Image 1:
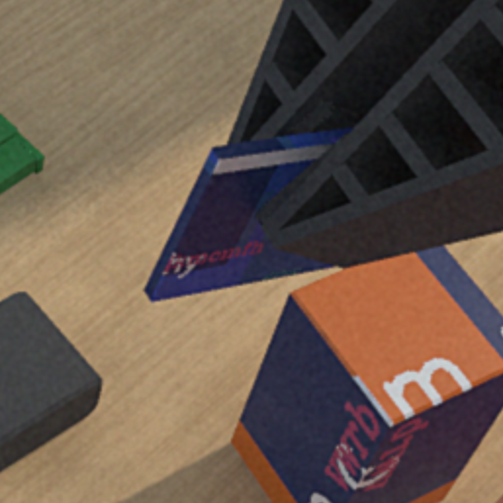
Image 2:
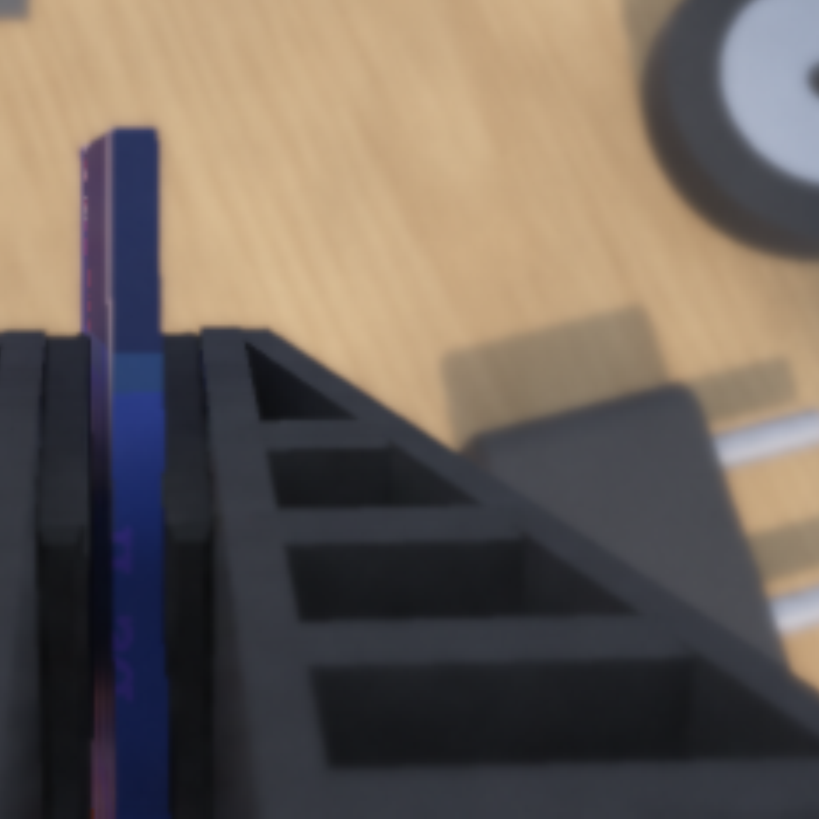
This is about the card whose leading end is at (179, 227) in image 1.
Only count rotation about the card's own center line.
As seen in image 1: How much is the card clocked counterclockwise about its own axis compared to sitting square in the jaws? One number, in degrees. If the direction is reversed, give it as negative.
4
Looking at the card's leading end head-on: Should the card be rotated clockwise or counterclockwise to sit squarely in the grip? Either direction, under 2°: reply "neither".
clockwise
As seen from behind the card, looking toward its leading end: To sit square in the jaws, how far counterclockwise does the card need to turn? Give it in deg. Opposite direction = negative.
4
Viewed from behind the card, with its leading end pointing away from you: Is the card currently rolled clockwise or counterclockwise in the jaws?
clockwise
